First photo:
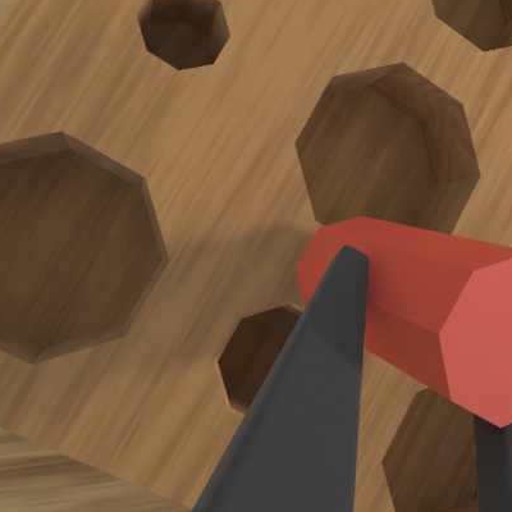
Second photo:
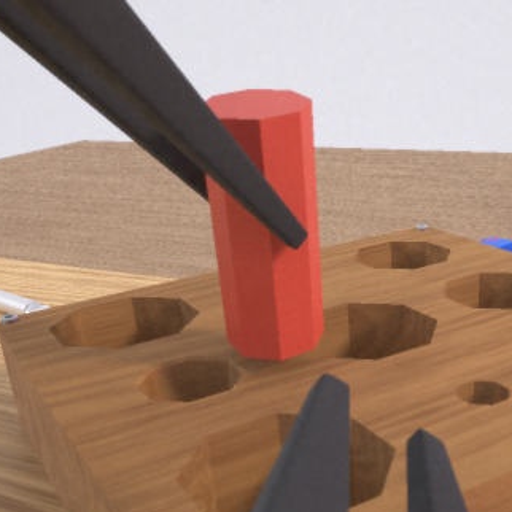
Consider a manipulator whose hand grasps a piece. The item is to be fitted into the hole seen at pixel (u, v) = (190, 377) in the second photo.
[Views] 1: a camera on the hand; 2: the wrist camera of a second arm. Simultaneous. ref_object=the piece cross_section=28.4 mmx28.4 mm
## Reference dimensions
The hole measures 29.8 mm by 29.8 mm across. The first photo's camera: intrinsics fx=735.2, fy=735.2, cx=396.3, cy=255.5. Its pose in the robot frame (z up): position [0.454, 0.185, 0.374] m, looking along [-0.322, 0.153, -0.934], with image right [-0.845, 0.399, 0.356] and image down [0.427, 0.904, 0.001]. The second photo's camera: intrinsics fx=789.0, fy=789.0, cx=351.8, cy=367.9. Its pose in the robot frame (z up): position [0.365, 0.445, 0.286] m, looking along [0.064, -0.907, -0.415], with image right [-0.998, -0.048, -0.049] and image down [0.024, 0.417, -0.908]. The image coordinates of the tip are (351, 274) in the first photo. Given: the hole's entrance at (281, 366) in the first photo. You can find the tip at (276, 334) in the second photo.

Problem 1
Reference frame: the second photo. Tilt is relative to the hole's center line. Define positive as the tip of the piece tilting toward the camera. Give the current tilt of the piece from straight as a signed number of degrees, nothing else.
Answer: -9
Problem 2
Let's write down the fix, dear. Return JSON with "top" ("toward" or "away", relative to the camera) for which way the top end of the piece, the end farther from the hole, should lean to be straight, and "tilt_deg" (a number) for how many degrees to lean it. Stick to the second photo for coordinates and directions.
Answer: {"top": "away", "tilt_deg": 9}
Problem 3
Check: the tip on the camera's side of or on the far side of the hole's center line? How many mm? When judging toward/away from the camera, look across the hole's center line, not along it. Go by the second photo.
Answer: Far side, 8.1 mm
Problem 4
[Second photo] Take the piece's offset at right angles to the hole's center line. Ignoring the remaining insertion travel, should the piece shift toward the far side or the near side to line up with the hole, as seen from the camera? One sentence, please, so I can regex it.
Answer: It should shift toward the near side.
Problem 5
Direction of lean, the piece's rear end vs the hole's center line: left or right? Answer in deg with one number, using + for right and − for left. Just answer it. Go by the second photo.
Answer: 0
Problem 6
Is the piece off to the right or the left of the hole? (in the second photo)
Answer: It's off to the right.
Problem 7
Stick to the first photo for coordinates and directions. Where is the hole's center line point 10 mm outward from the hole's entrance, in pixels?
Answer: (289, 372)
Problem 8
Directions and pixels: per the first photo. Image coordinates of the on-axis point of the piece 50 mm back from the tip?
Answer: (449, 314)
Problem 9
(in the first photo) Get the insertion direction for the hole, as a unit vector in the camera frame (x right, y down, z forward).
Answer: [-0.36, 0.00, 0.93]
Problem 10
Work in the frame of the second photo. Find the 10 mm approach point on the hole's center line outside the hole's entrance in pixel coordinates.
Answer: (185, 347)
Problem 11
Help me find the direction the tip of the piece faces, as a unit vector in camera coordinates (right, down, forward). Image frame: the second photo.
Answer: [0.03, 0.83, 0.56]
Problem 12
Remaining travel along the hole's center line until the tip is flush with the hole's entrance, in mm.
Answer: 7.6 mm
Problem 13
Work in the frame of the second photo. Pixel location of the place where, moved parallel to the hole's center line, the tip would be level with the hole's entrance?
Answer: (278, 356)
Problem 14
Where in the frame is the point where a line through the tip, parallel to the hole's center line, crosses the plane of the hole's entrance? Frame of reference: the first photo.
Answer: (343, 274)
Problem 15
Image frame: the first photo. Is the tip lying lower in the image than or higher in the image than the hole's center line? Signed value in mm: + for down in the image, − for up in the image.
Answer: -28.0
